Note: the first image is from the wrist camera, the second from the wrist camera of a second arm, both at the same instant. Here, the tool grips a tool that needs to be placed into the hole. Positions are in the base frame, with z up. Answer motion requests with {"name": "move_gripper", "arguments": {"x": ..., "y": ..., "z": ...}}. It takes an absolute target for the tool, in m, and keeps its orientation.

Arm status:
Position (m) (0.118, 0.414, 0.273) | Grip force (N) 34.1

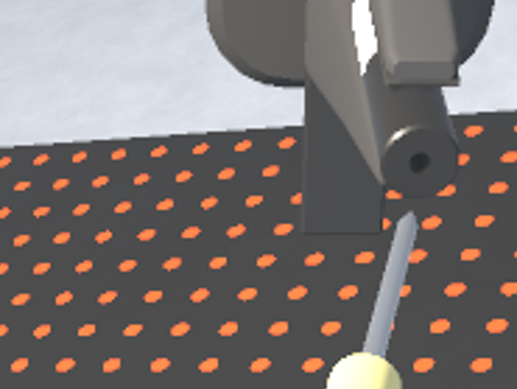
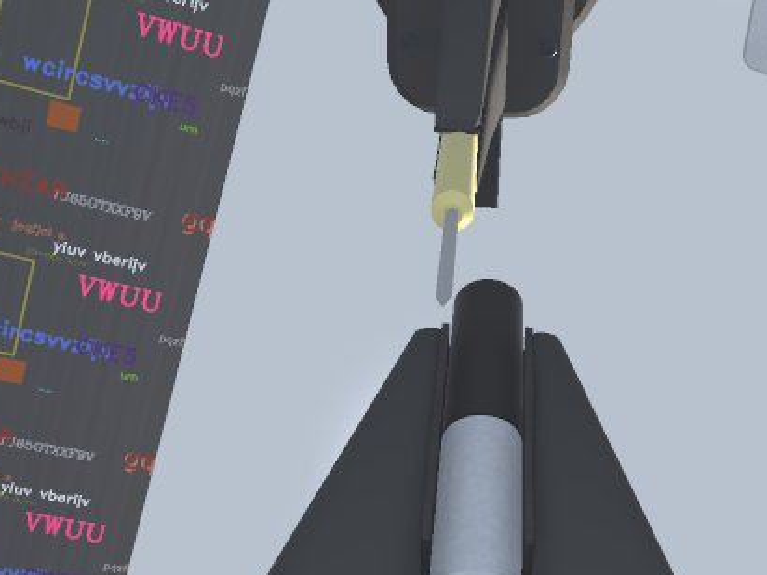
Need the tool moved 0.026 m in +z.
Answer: {"name": "move_gripper", "arguments": {"x": 0.118, "y": 0.414, "z": 0.299}}
